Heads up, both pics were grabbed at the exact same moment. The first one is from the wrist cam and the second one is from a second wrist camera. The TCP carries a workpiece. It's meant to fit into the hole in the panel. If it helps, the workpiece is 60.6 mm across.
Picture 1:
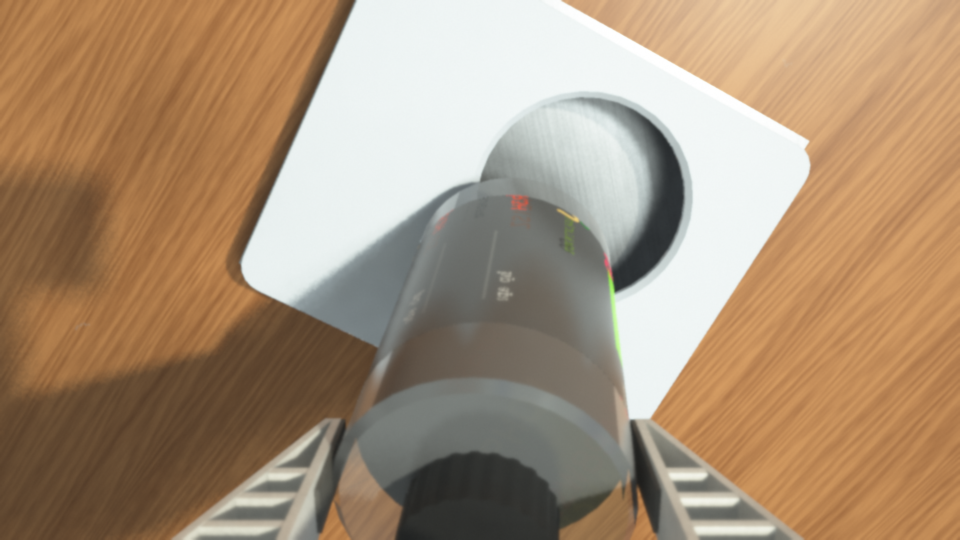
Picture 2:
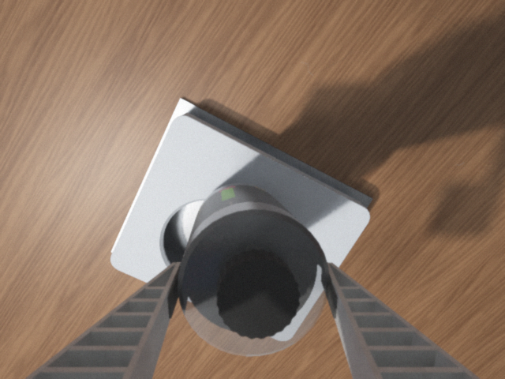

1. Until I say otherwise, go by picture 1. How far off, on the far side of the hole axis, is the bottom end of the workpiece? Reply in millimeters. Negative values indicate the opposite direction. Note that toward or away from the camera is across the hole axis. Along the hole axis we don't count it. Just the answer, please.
+10.4
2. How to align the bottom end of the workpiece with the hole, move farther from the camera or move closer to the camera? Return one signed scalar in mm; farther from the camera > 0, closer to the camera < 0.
-10.4
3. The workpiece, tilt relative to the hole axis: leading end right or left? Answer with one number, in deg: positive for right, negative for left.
+8
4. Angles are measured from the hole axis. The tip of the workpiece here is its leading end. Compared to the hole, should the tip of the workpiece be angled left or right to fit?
Left.
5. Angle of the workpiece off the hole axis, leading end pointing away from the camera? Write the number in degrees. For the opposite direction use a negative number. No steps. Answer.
-8
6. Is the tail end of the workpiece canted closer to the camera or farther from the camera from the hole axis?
farther
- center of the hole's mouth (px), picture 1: x=581, y=204
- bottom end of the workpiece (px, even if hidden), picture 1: x=513, y=265
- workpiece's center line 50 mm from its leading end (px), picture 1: x=502, y=353
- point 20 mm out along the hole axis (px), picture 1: x=589, y=219
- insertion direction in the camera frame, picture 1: [0.00, -0.30, 0.95]
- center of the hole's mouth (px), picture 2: x=209, y=246
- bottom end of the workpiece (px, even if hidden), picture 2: x=240, y=227
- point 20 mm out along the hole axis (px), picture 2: x=206, y=259
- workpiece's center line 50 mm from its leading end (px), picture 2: x=245, y=247
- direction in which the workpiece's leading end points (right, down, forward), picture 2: [-0.09, -0.12, 0.99]
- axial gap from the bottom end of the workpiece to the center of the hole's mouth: 7.9 mm
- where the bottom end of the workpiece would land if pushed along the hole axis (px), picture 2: x=240, y=222
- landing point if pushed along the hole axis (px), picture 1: x=512, y=258
